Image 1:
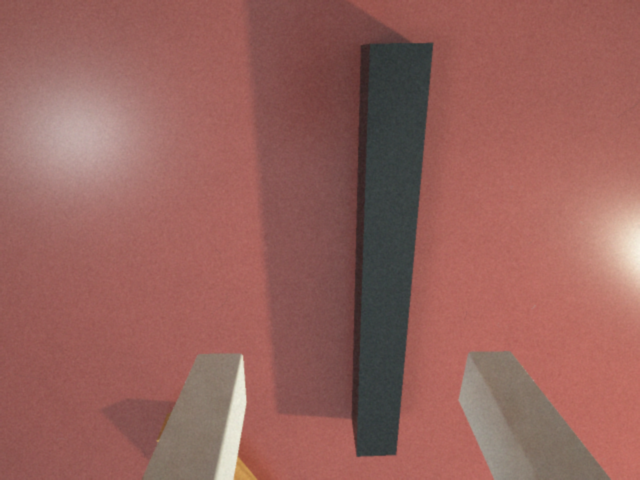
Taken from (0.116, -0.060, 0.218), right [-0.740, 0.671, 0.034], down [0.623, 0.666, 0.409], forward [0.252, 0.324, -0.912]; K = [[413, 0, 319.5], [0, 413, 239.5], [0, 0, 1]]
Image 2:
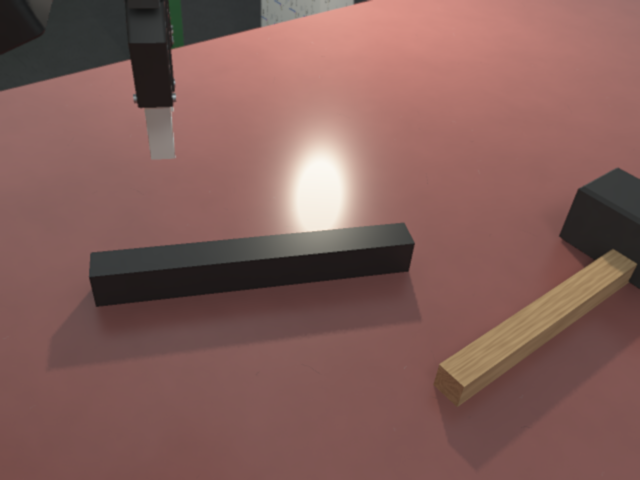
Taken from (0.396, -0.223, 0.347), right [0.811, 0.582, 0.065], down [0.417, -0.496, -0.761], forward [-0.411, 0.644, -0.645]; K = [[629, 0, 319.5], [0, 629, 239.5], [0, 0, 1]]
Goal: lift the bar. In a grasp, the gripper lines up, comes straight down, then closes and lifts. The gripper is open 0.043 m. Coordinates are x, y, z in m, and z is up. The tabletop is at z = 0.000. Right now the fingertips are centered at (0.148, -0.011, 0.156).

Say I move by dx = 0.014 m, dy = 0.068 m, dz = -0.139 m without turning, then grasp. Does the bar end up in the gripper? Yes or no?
Yes
